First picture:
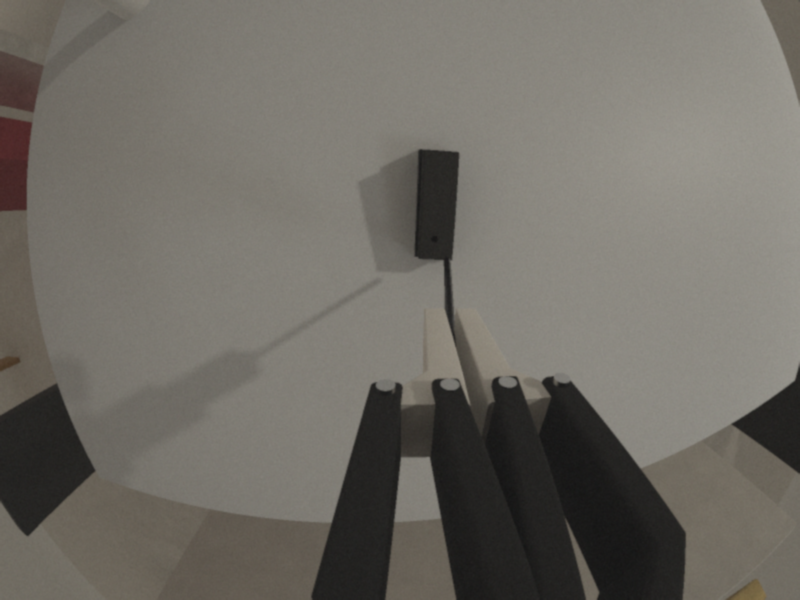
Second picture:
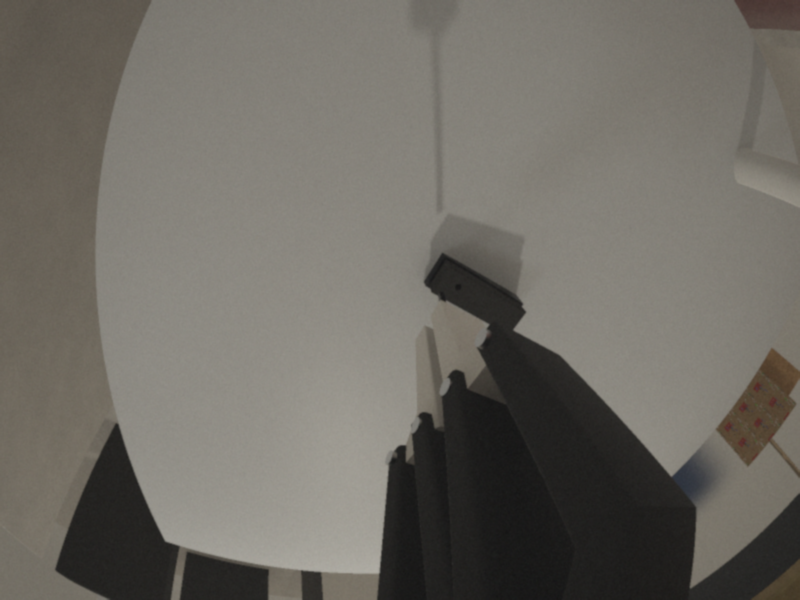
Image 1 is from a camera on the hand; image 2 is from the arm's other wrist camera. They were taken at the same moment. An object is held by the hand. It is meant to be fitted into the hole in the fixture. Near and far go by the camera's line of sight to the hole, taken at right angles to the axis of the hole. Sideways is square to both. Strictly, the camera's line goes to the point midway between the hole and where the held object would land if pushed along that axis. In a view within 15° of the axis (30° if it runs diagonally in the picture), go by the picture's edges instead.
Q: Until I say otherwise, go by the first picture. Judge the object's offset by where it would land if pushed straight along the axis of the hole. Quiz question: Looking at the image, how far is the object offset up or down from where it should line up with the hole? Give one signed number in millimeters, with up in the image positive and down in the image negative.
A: -10.2 mm

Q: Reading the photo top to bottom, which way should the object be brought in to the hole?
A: Toward the top

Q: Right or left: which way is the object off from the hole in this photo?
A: It's off to the right.

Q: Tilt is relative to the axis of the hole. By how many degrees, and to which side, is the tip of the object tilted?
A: 6° to the right

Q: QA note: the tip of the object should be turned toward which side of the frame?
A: Left

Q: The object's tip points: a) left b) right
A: b

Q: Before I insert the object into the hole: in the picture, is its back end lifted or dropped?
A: Dropped

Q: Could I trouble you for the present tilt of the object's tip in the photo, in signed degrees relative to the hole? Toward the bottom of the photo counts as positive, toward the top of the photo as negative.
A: -10°
